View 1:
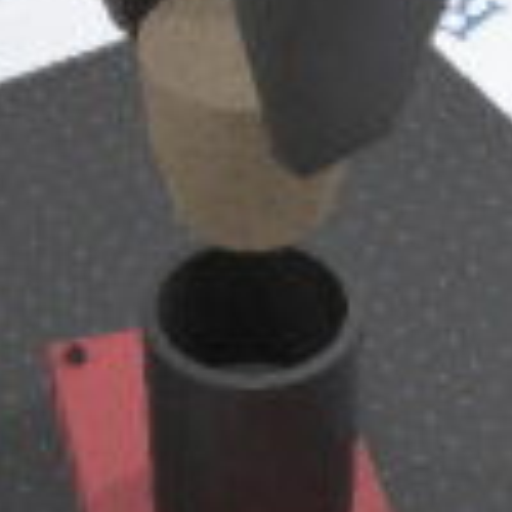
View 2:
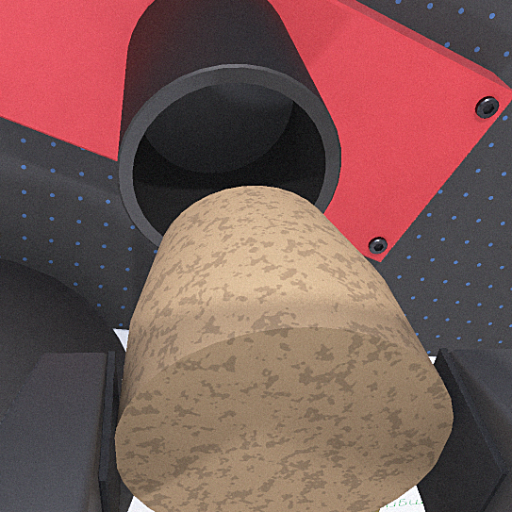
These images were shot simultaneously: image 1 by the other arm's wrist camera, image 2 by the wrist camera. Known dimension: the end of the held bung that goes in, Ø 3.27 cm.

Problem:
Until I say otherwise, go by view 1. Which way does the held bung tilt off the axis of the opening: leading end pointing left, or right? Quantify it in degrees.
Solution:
0°
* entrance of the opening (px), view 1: [251, 305]
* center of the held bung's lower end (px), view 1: [251, 197]
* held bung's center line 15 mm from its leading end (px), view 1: [251, 126]
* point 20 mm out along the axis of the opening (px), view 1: [250, 220]
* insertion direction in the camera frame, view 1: [0.04, 0.69, 0.72]
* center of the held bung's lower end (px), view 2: [246, 264]
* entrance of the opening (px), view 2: [229, 178]
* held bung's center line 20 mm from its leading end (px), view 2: [265, 366]
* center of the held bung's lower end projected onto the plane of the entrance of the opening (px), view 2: [229, 177]
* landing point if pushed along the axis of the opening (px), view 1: [252, 306]
